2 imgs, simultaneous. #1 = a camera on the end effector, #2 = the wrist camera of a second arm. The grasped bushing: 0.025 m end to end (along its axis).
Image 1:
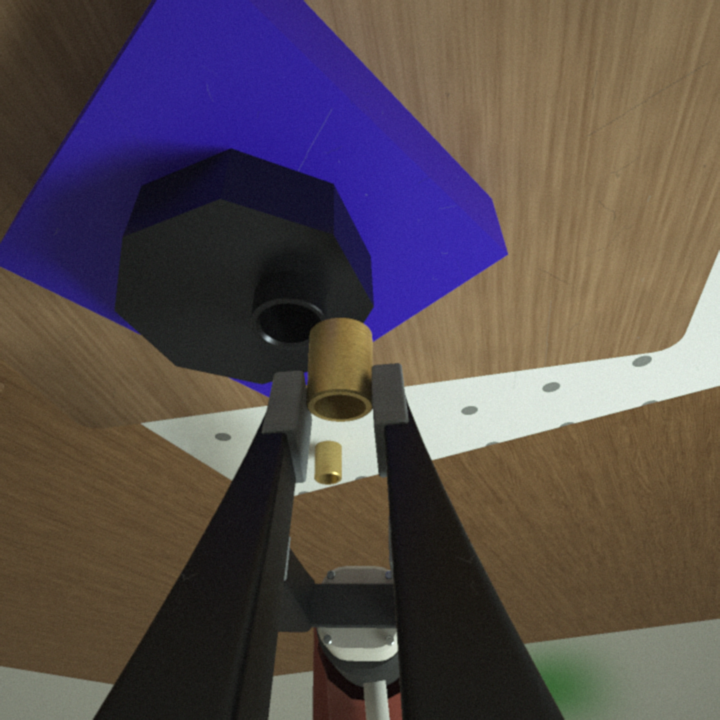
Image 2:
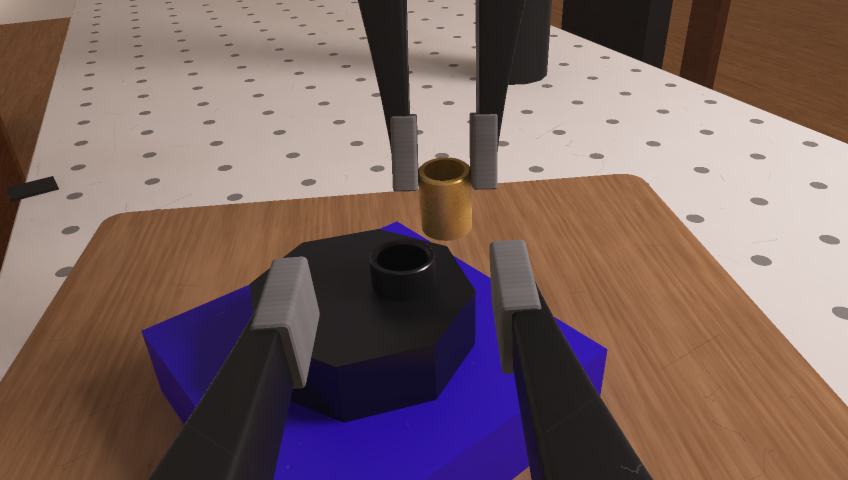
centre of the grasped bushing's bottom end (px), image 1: (340, 336)
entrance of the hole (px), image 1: (289, 326)
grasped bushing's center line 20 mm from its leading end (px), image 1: (340, 392)
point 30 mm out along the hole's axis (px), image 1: (284, 401)
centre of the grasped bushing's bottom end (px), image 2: (446, 225)
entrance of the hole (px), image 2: (402, 255)
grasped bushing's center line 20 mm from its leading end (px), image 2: (444, 181)
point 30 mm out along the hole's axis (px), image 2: (398, 186)
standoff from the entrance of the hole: 10.3 mm
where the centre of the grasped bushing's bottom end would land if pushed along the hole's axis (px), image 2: (447, 248)
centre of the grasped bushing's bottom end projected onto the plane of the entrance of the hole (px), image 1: (340, 312)
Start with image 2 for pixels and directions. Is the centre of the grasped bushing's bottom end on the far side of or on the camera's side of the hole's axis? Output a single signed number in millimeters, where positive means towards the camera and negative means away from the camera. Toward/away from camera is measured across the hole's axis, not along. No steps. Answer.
-4.1
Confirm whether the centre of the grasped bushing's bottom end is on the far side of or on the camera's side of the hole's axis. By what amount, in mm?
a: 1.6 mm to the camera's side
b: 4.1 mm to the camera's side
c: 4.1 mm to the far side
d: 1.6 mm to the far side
c
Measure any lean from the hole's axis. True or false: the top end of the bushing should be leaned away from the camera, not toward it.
True
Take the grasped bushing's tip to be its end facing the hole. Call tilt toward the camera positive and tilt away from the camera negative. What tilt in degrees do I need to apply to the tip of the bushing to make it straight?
+5.1°
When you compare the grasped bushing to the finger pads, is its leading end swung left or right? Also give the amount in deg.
right, 1.9°
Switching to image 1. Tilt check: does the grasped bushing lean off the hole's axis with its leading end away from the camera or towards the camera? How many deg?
towards, 5.4°
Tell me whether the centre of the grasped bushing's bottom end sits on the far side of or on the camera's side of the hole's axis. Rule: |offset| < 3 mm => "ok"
camera's side
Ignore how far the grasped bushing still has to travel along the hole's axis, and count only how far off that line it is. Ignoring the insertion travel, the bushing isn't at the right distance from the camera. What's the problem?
It's too close to the camera.
